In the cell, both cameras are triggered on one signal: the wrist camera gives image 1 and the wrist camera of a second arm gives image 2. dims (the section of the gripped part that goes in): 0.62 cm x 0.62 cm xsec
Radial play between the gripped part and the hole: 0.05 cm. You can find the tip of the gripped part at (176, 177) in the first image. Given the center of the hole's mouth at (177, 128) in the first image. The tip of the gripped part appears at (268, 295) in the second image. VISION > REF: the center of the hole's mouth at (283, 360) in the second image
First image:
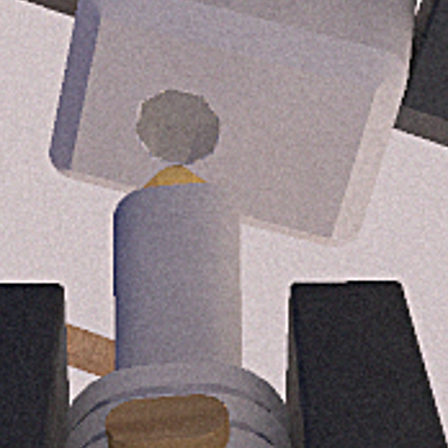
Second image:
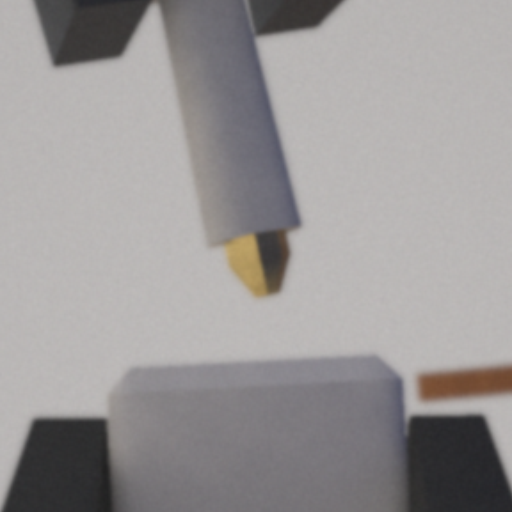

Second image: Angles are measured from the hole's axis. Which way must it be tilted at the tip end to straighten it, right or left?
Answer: left
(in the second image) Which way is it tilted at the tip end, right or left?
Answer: right
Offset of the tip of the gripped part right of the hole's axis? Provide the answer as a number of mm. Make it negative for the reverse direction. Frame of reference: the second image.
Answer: -1
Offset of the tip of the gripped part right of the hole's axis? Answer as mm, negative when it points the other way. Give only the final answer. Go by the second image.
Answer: -1
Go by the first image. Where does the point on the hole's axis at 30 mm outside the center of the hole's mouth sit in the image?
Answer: (113, 322)
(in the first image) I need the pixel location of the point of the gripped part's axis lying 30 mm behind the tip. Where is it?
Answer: (178, 404)
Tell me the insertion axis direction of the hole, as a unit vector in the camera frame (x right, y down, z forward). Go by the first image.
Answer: [0.17, -0.54, 0.82]
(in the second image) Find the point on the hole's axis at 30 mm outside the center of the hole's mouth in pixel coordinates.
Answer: (268, 76)
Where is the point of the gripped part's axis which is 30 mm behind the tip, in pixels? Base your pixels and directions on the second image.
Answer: (205, 18)
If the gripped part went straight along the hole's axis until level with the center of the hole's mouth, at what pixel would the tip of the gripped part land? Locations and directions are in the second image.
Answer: (271, 361)
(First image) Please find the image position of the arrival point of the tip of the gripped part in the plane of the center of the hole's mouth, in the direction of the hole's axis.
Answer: (189, 137)
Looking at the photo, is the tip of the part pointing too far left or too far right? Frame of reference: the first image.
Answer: It's pointing too far left.
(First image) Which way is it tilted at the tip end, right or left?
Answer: left
